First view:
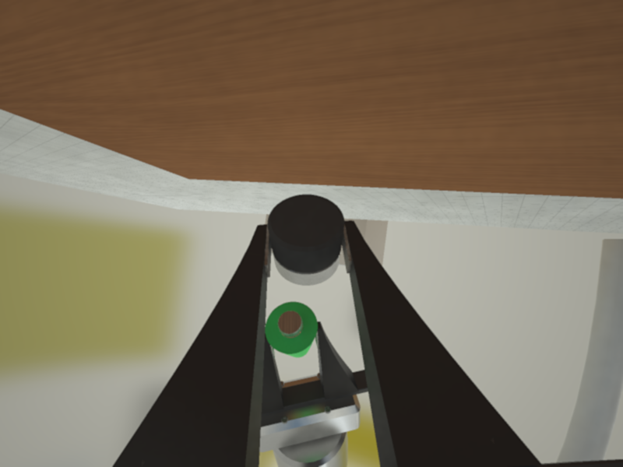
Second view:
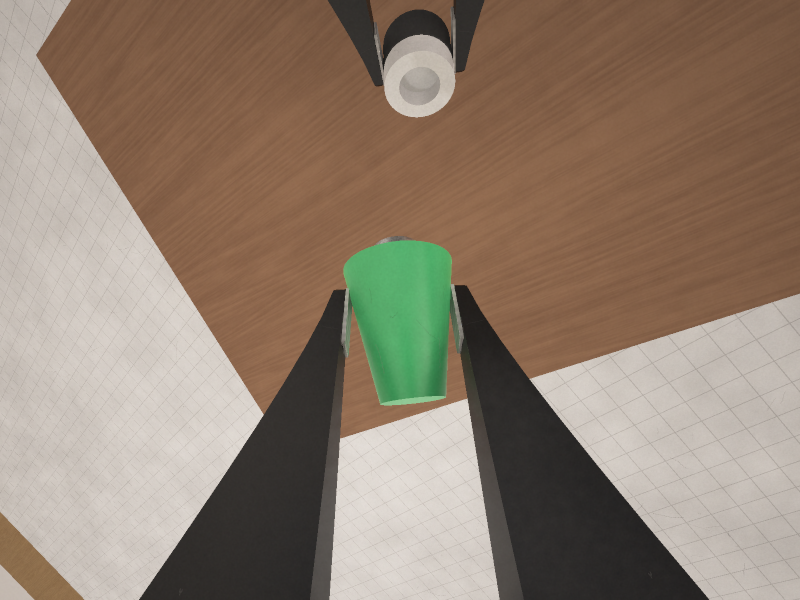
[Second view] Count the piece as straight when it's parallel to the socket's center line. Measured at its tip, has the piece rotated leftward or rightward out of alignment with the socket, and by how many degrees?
Leftward, 4°
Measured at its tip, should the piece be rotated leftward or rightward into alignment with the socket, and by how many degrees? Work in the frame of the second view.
Rightward, 4°
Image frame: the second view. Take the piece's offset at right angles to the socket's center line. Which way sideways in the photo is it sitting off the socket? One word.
left
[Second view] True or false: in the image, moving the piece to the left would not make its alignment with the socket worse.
False
